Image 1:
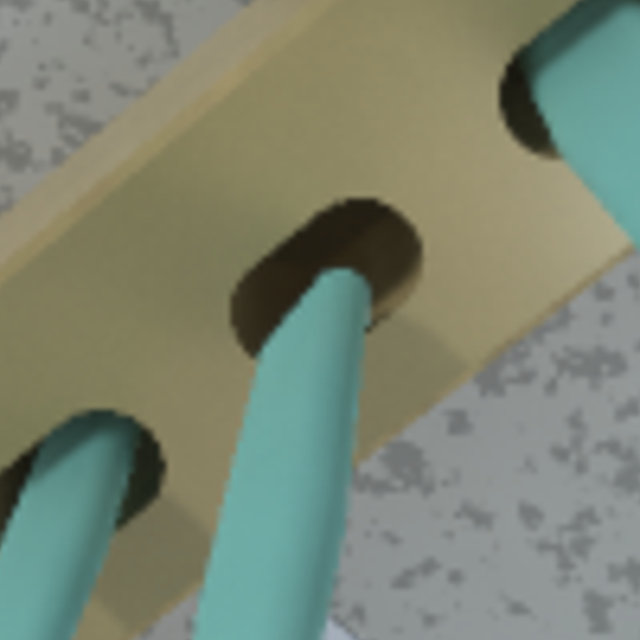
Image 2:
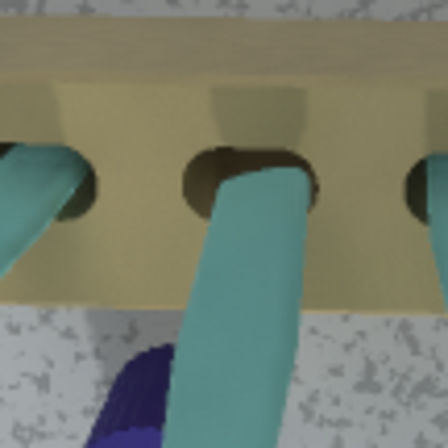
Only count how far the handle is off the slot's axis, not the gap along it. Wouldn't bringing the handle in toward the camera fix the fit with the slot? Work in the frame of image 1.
Yes

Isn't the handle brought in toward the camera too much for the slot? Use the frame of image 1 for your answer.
No

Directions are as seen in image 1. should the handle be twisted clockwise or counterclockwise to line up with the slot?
clockwise

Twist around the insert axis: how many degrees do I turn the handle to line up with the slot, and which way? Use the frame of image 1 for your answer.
12°, clockwise

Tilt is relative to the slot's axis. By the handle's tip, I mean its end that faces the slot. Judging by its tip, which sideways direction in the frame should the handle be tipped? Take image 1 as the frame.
Left
